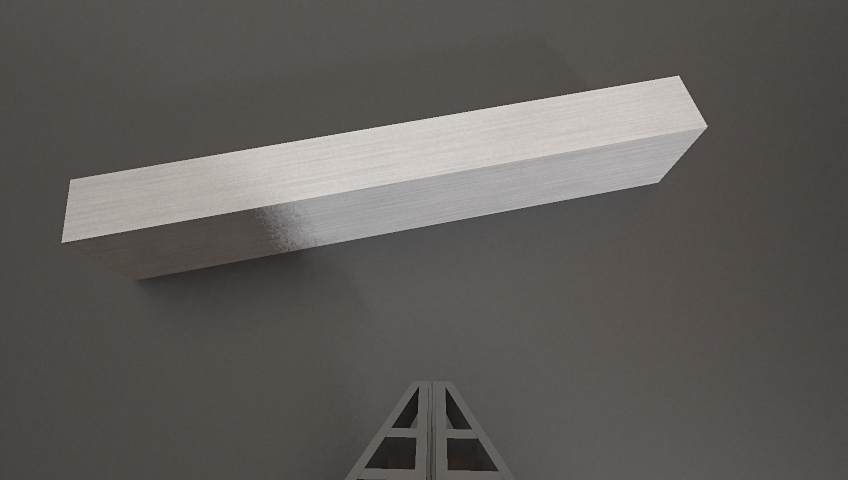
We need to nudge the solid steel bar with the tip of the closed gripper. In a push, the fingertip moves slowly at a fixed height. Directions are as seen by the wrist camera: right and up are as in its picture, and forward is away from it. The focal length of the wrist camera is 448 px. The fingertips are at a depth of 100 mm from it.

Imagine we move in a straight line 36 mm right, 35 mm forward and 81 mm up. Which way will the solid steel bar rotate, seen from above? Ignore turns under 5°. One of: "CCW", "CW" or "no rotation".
CCW

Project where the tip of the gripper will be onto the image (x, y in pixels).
[549, 85]

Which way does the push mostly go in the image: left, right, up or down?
up

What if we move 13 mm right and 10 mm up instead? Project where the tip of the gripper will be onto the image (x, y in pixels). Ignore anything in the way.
[488, 349]
